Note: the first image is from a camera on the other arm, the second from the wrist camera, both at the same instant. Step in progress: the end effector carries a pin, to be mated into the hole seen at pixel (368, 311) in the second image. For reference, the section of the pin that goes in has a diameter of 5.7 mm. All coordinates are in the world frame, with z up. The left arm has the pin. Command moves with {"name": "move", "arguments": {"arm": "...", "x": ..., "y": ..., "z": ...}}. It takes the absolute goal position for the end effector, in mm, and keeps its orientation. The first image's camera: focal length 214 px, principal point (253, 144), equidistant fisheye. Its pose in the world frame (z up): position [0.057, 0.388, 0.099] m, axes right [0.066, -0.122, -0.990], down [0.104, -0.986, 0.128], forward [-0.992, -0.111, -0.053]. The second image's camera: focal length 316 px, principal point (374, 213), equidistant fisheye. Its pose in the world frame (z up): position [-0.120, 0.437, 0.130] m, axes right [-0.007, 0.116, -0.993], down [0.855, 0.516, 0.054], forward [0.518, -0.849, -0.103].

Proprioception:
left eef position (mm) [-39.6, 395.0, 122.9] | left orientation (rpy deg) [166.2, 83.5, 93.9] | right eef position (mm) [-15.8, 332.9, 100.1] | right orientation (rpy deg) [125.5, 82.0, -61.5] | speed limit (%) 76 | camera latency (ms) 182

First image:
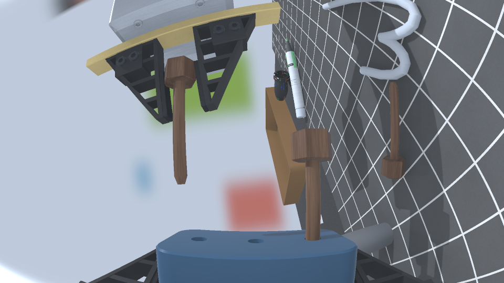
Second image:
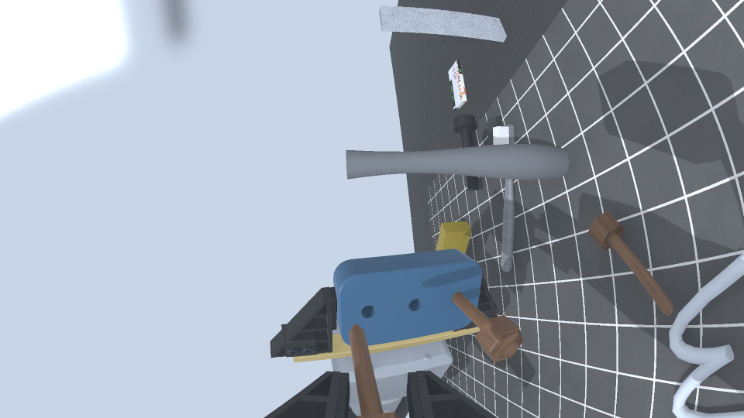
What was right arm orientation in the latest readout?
[125.5, 82.0, -61.5]
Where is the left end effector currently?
[-39.6, 395.0, 122.9]
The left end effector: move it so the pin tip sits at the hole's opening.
{"name": "move", "arguments": {"arm": "left", "x": -26.1, "y": 375.9, "z": 116.5}}
